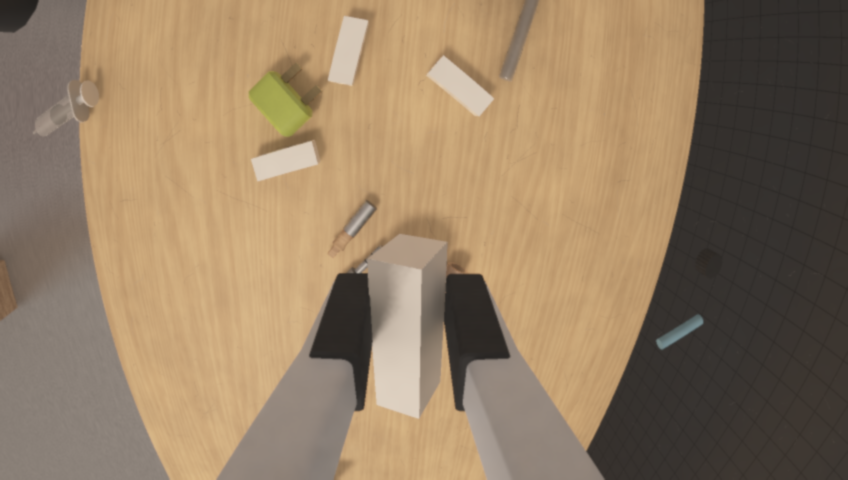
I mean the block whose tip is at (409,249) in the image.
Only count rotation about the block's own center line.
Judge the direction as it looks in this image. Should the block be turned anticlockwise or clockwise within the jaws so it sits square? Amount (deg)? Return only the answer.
anticlockwise, 24°
